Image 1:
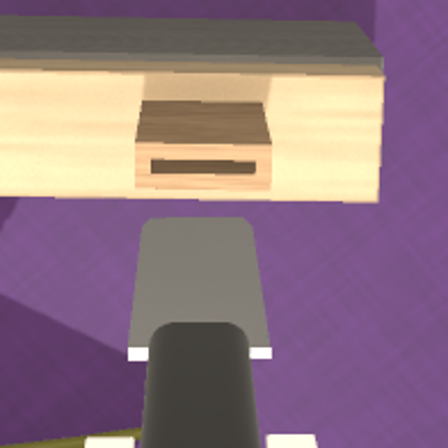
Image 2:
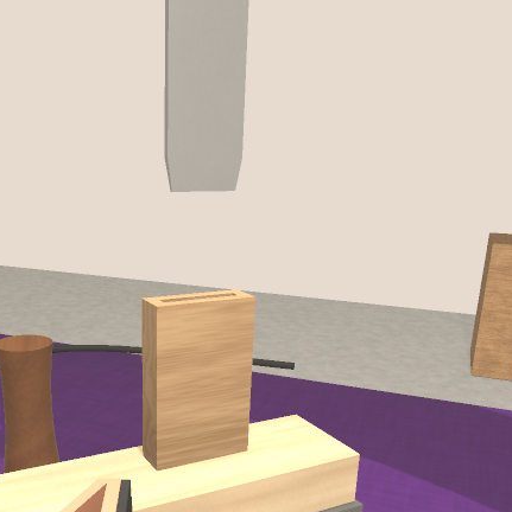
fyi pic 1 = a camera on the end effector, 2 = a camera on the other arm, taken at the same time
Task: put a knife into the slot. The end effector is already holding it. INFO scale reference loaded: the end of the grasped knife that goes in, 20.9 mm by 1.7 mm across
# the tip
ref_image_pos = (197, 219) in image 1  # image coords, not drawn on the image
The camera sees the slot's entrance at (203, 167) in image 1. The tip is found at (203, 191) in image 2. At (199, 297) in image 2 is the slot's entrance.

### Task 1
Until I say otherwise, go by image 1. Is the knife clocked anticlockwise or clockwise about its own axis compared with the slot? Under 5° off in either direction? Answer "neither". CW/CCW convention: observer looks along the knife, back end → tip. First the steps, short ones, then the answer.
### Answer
Across its tip, its midline runs from (150, 219) to (243, 219)
Matched to the slot, that would run from (150, 218) to (243, 220)
So it's rolled about 1° anticlockwise
Final answer: neither

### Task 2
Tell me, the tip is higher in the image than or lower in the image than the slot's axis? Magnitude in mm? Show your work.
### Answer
Tip at (197, 219), slot at (203, 167)
Gap along the axis ≈ 28.0 mm
Pushed straight in, it lands at (196, 183)
Its miss has a component of 16.3 px toward the bottom of the picture
Scale that way ≈ 4.54 px/mm
Offset = 16.3 / 4.54 = 3.6 mm
Final answer: Lower, 3.6 mm

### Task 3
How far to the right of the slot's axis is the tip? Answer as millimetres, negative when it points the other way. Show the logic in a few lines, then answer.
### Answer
Tip at (197, 219), slot at (203, 167)
Gap along the axis ≈ 28.0 mm
Pushed straight in, it lands at (196, 183)
Its miss has a component of 6.8 px to the left
Scale that way ≈ 4.69 px/mm
Offset = 6.8 / 4.69 = 1.4 mm
Final answer: -1.4
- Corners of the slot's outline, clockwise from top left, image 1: (150, 159), (255, 160), (255, 174), (150, 173)
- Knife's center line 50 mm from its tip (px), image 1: (198, 305)
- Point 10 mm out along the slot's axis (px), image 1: (203, 178)
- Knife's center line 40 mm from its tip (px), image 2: (207, 12)
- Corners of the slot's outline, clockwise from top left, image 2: (159, 299), (232, 292), (238, 295), (164, 302)
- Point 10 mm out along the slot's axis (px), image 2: (200, 260)
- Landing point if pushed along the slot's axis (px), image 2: (201, 300)

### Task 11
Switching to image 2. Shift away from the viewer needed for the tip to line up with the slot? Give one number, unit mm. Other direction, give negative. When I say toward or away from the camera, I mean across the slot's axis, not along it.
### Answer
3.9

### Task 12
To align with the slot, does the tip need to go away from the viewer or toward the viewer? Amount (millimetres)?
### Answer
Away, 3.9 mm
